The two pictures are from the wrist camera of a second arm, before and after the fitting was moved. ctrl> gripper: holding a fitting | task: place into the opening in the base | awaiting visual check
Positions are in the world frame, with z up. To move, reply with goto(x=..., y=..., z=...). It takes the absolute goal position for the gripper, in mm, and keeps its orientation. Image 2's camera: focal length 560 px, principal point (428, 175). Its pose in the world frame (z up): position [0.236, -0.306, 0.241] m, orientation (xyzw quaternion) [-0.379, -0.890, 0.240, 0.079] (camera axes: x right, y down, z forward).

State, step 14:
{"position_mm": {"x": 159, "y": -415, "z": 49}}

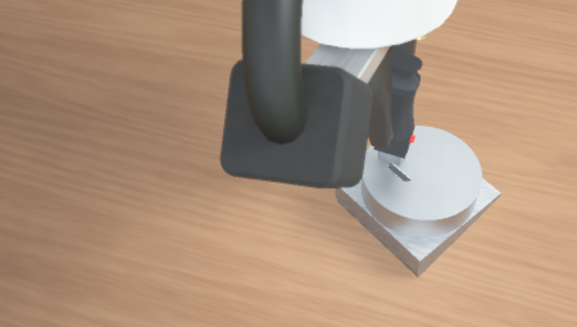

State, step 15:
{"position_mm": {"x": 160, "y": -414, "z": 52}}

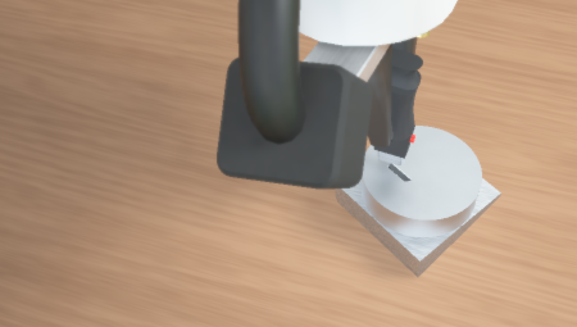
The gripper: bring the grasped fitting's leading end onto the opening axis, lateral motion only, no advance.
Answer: goto(x=160, y=-408, z=52)
